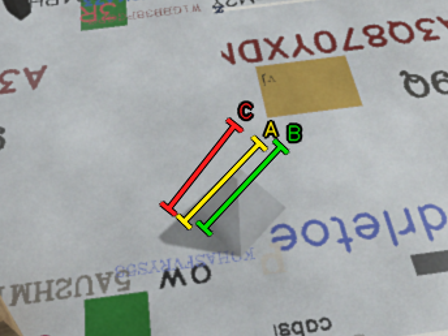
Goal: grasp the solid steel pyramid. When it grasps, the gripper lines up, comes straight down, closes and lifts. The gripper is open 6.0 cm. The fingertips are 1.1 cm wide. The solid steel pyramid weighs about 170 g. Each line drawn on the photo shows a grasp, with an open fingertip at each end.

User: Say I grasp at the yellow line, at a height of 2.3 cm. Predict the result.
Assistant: It's held firmly, and lifts cleanly.
